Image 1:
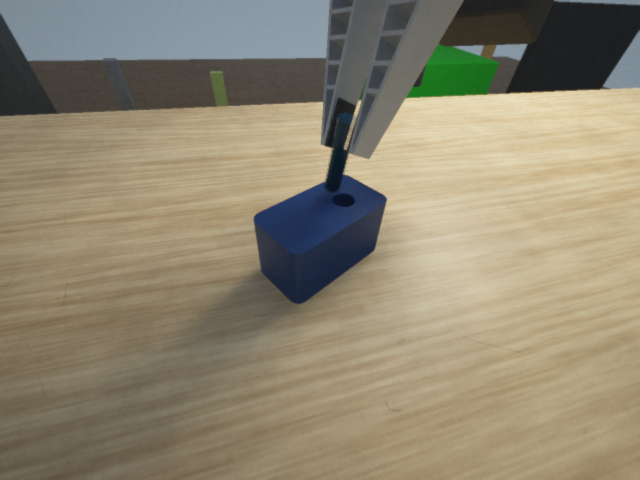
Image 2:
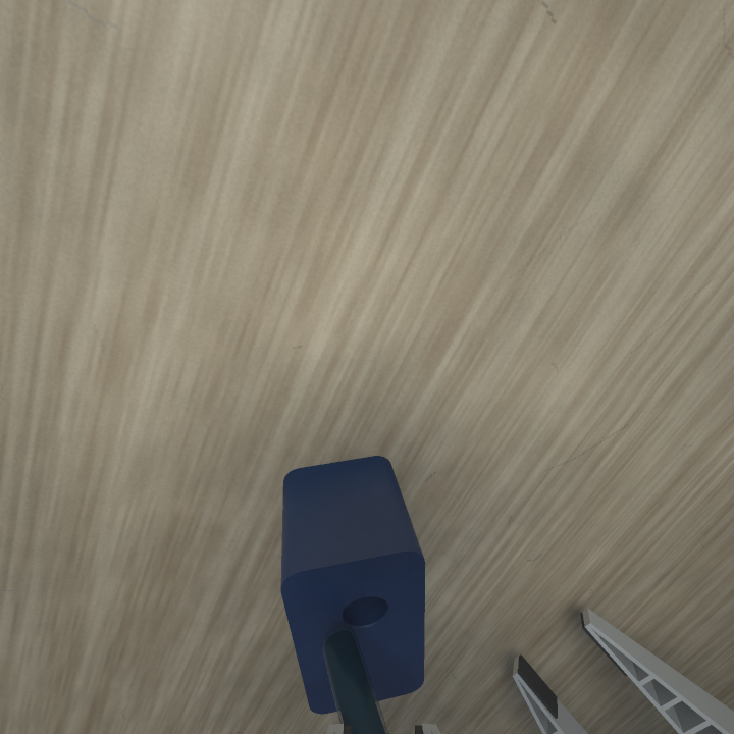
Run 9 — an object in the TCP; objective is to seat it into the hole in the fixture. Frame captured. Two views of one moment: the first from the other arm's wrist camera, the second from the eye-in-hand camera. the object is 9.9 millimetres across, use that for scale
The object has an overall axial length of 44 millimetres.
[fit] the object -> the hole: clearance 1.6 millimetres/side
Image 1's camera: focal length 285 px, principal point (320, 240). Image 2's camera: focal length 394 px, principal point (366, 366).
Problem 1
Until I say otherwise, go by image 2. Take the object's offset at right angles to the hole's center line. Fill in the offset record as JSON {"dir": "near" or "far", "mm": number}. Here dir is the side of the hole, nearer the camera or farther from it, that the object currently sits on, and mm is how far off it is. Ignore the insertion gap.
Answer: {"dir": "far", "mm": 1.3}
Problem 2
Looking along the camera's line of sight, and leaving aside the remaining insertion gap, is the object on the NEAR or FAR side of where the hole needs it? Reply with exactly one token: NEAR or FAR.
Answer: FAR
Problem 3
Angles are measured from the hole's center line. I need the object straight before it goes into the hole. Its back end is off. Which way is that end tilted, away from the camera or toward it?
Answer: Away from the camera.
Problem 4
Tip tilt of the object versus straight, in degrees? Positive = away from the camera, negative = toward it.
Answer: -2°
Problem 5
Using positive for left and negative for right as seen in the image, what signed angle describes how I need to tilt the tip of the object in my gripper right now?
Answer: -11°
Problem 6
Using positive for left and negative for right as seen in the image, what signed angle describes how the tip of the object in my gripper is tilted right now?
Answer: 11°
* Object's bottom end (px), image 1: (331, 188)
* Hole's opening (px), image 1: (343, 199)
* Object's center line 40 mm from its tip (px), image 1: (346, 125)
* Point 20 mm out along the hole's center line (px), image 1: (347, 168)
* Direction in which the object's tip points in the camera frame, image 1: [-0.14, 0.60, 0.79]
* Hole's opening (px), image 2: (365, 612)
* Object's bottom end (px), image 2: (337, 636)
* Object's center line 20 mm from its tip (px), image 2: (362, 722)
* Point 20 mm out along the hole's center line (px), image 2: (379, 694)
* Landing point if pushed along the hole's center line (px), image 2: (335, 622)
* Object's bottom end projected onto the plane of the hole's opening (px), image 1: (331, 194)
